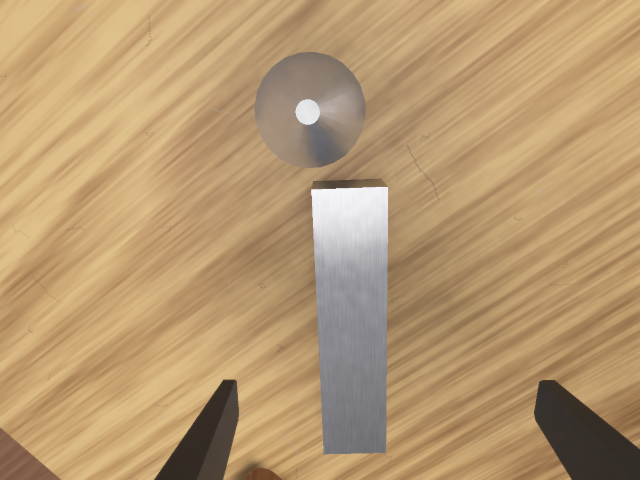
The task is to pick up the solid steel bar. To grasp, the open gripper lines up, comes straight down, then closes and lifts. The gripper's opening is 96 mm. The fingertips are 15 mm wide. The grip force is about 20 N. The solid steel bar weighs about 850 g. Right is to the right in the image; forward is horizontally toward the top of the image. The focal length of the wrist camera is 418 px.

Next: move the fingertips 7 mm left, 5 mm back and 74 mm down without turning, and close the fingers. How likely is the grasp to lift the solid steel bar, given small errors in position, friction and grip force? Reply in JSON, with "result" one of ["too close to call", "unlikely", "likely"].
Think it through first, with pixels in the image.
Open fingertips: (255, 308) and (449, 308)
Their height above the table: 13 mm
Way in: clear.
The fingers overlap it by 11 mm from their tips.
Width at the pads: 32 mm
Once gripped, the pads press on it head-on.
Weight: about 850 g
Center of mass: (351, 322), 8 mm horizontally from the middle of where it's gripped
The pads can hold that.
Answer: {"result": "likely"}
